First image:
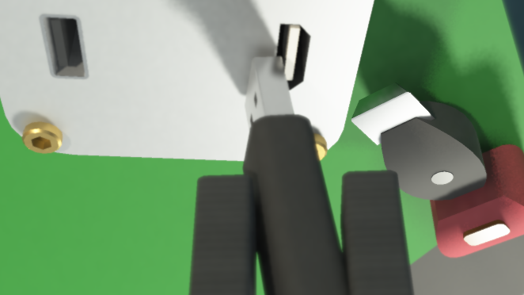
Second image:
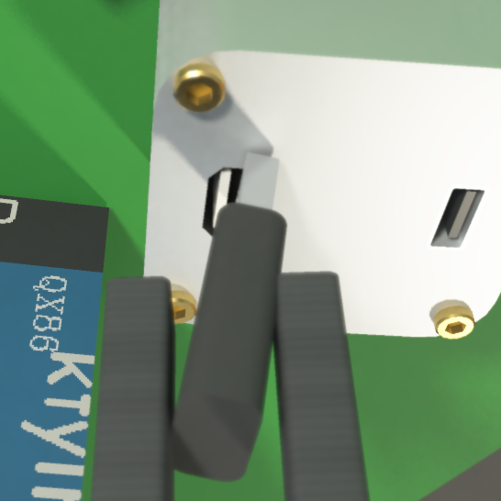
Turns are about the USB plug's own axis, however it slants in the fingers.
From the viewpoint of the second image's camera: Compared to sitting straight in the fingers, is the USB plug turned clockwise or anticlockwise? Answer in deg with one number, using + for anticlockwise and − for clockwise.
-10
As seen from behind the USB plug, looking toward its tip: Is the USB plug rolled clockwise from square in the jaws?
yes
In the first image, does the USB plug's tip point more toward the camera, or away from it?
away
